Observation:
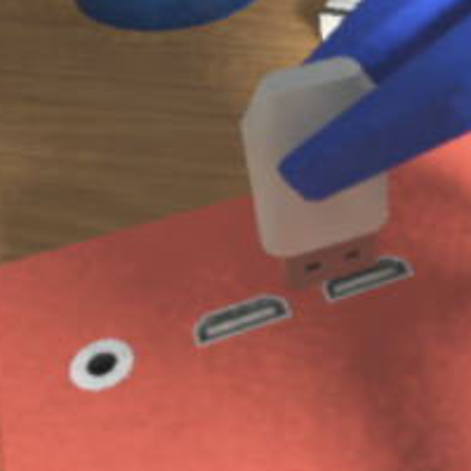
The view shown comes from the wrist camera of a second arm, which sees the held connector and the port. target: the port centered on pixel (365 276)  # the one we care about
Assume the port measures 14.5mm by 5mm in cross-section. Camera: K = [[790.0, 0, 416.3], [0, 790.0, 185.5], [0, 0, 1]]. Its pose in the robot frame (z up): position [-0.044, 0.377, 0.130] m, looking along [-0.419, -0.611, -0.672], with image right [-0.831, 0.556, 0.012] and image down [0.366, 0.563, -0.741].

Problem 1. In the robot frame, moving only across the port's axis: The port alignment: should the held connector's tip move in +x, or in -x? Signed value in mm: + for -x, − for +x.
8.6
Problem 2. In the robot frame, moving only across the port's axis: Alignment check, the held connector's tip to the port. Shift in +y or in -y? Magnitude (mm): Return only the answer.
-y, 4.2 mm
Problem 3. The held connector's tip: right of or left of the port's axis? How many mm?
left, 5.8 mm
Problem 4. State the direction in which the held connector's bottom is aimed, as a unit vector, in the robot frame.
[0.00, 0.00, -1.00]
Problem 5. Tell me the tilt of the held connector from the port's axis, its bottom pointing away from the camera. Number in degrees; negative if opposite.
0
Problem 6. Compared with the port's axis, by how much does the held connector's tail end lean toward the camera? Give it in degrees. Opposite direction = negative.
0
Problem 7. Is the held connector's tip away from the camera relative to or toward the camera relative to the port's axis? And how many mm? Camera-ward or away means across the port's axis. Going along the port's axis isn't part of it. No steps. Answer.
toward, 7.7 mm
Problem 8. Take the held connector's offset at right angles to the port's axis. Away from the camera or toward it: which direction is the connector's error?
Toward the camera.
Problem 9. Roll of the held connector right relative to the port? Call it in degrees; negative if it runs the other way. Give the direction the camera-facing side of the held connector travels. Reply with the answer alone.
-1
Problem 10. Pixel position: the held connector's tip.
(329, 269)
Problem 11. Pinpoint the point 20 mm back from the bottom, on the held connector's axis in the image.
(320, 172)
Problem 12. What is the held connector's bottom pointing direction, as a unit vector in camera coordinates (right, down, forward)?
[-0.01, 0.74, 0.67]
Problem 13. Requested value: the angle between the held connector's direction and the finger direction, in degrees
61°
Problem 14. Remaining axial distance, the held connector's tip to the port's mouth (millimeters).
10.9 mm
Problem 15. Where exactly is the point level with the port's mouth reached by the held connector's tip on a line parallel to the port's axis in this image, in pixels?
(333, 313)
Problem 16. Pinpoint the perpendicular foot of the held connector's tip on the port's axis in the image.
(363, 231)
